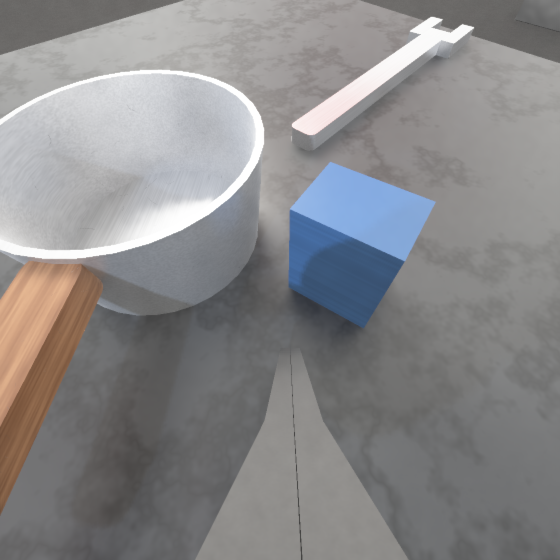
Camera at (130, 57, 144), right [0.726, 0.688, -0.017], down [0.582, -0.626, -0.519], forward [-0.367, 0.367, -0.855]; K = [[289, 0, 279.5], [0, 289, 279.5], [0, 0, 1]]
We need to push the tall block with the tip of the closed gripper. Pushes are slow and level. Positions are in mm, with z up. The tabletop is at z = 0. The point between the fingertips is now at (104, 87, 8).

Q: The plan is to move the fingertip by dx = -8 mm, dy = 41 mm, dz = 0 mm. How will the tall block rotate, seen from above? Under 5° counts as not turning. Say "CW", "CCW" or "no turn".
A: no turn
